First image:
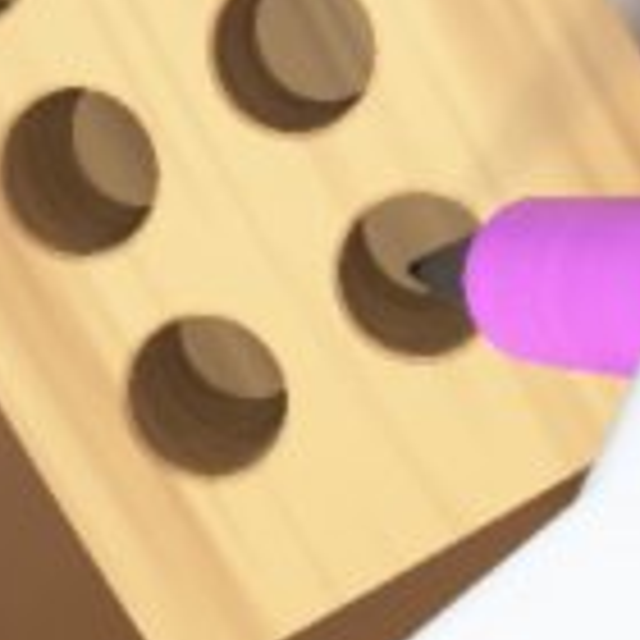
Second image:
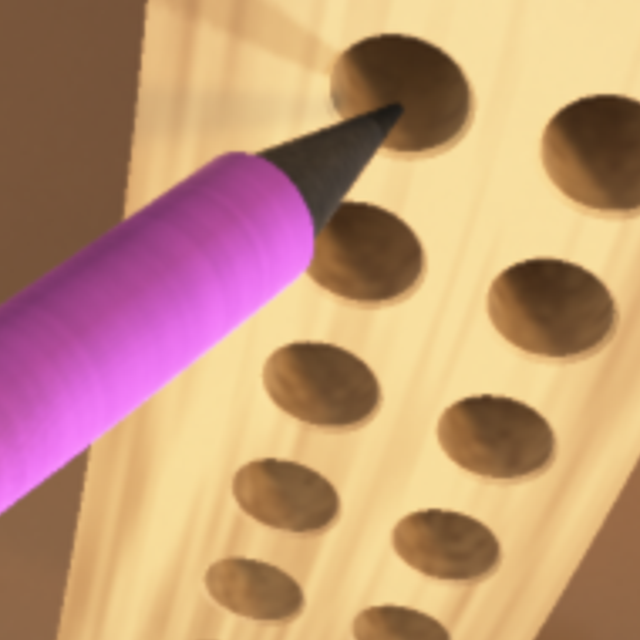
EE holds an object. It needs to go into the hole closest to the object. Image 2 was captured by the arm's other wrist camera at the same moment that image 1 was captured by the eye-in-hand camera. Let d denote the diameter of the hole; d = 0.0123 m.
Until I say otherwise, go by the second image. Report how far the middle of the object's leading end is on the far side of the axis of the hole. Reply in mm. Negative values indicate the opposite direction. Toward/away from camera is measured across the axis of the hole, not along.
1

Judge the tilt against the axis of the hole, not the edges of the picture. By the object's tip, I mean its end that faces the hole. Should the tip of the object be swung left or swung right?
It should be swung left.

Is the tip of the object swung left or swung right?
It's swung right.

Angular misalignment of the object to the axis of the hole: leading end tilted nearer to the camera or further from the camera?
further
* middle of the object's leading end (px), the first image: [413, 269]
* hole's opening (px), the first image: [419, 276]
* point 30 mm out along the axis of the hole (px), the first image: [400, 357]
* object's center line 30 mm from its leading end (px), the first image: [593, 284]
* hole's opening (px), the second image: [399, 98]
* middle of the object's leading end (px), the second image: [398, 108]
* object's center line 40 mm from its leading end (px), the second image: [109, 326]
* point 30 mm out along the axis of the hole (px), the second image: [347, 358]
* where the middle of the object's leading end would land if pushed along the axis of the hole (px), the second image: [398, 105]
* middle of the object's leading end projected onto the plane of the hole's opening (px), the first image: [413, 268]

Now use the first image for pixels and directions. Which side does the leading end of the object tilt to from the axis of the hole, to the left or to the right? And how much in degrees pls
left, 25°

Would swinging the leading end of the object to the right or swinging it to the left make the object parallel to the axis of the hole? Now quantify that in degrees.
right, 25°
